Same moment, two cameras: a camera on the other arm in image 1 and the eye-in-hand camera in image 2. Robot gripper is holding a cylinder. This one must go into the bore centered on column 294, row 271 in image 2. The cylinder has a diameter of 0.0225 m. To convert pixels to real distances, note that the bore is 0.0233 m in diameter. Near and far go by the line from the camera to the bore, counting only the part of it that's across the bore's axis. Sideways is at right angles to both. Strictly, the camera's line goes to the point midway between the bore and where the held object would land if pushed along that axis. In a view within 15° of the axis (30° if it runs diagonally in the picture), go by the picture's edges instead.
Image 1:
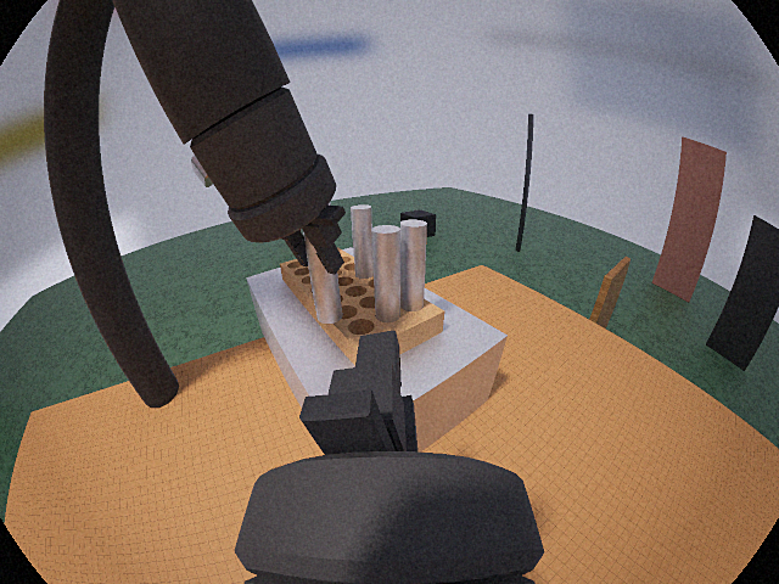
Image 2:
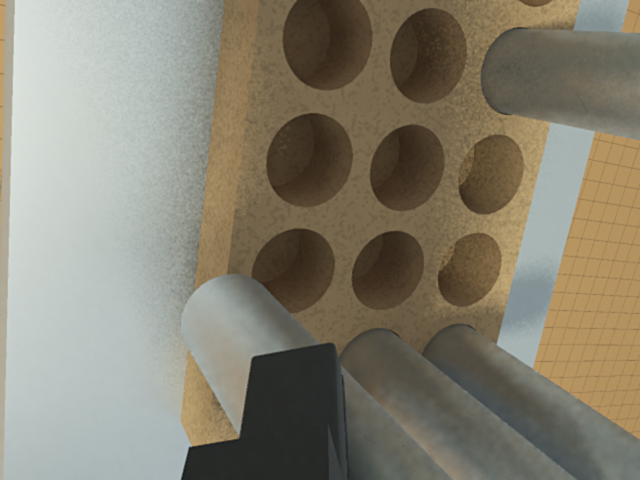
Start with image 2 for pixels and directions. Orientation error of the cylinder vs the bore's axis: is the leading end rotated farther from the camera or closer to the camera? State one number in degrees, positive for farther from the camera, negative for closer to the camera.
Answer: 0

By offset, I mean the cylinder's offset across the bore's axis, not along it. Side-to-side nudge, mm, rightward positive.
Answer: 20 mm

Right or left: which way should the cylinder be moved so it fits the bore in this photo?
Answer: right
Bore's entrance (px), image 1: (345, 312)
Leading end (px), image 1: (330, 316)
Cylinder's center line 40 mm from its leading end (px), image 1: (323, 275)
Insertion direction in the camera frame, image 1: [0.02, 0.87, 0.49]
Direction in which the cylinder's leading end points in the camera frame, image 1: [0.02, 0.87, 0.49]
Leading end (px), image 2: (228, 318)
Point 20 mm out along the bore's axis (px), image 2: (329, 301)
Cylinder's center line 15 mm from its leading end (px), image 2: (249, 346)
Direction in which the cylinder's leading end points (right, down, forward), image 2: [-0.43, -0.30, 0.85]
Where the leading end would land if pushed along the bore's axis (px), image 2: (218, 306)
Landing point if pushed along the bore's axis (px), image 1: (331, 323)

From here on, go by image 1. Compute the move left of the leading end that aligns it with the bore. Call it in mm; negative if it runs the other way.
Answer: -14
